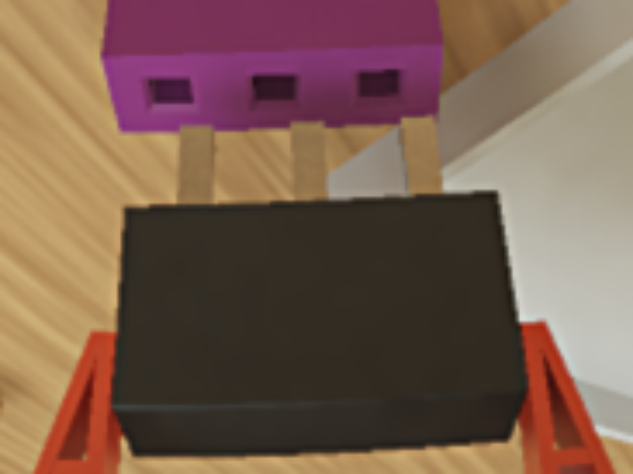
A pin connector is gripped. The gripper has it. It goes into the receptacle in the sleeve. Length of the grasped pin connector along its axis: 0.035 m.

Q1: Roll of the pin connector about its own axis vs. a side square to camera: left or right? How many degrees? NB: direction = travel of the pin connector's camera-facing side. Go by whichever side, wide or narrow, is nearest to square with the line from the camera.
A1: right, 1°
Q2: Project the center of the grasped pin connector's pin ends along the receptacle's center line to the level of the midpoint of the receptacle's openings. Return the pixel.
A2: (305, 80)
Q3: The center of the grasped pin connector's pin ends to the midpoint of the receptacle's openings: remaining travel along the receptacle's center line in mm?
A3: 7.4 mm
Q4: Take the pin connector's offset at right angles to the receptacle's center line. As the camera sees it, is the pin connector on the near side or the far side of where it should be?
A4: the near side
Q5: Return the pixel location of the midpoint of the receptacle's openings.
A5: (274, 92)
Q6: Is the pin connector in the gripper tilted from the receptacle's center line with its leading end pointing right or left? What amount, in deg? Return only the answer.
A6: left, 1°
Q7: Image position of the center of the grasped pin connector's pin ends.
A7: (307, 132)
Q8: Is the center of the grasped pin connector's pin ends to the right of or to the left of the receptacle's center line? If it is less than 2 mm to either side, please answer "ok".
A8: right
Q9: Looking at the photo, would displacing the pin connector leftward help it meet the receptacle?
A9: Yes
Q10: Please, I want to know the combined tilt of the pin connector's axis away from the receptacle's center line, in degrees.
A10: 1°
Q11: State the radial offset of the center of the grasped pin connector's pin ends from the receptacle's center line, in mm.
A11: 4.1 mm
